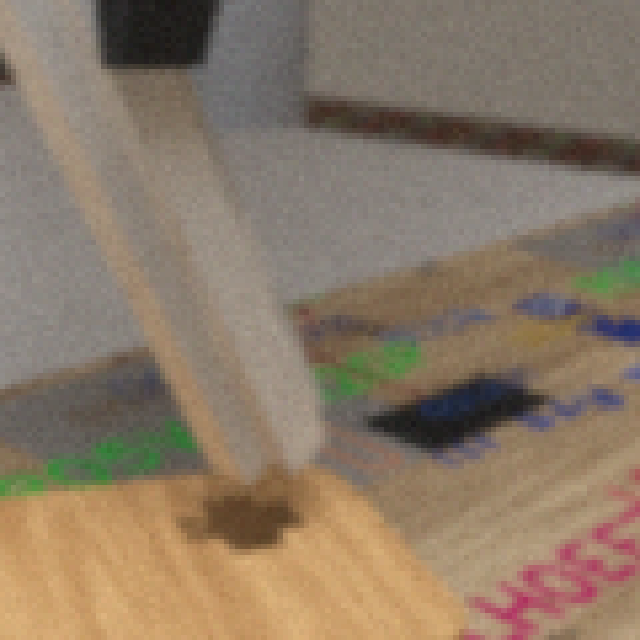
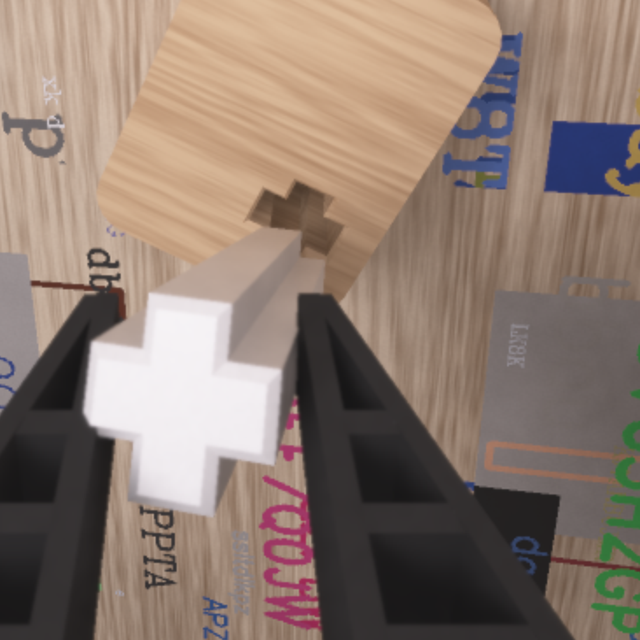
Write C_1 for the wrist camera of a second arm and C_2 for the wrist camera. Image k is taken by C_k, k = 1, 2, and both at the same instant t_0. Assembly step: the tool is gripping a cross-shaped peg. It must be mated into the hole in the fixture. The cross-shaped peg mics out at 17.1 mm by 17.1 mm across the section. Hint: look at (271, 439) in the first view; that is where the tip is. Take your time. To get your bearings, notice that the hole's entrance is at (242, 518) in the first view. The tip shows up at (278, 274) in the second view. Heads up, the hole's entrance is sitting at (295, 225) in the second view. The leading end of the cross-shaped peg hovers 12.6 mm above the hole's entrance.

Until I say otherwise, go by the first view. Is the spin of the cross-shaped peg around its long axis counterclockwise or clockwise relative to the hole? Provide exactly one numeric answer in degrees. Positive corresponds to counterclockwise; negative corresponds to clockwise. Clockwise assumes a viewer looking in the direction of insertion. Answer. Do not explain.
+23

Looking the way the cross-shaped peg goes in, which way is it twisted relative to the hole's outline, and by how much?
Counterclockwise, 23°

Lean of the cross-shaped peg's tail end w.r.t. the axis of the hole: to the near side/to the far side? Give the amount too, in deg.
24° to the near side

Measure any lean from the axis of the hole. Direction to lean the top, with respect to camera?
Away from the camera.

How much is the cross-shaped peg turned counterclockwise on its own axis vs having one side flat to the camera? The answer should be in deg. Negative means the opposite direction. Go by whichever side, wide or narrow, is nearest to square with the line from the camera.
+29

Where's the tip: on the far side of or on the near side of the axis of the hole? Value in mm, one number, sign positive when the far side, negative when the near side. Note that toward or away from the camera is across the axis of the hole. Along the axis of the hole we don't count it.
+0.1
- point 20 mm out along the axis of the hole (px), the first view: (247, 391)
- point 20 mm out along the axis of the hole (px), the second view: (290, 289)
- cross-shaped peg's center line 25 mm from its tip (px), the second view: (263, 294)
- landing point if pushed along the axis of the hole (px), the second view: (283, 235)
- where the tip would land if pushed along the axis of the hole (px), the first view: (267, 518)

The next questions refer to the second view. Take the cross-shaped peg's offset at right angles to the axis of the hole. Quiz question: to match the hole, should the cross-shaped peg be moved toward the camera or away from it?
Toward it

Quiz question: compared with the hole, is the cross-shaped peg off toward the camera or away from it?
Away from it
